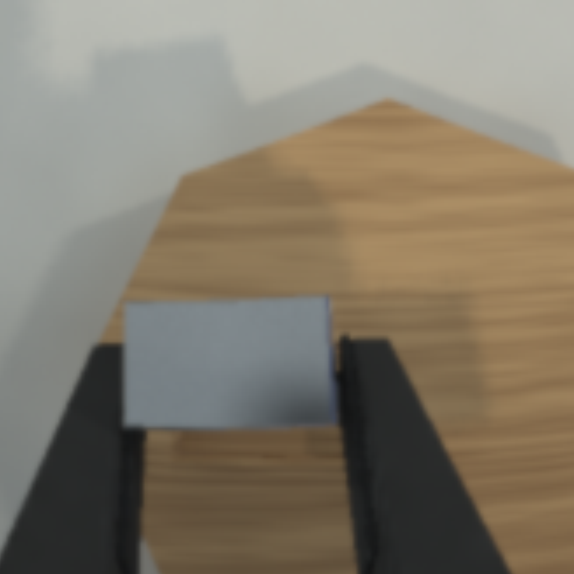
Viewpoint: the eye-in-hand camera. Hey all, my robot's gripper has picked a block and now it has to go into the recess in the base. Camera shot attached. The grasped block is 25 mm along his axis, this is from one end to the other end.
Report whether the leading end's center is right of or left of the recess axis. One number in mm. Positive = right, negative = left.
-2.5
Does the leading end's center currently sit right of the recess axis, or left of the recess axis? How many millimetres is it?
left, 2.5 mm
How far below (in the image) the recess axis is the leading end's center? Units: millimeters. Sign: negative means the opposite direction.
-4.6
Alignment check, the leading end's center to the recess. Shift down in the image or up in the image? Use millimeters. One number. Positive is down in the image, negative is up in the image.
4.6
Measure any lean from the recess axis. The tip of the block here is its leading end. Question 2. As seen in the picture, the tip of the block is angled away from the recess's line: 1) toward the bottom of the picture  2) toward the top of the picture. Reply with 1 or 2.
1
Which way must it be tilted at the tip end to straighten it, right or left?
left
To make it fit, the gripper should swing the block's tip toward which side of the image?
Left
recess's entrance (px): [265, 403]
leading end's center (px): [250, 377]
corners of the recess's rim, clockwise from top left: [182, 344], [351, 347], [350, 458], [178, 455]
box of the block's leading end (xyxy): [165, 320, 339, 430]
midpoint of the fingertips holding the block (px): [241, 364]
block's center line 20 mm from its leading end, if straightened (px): [252, 380]
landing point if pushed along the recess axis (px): [249, 374]
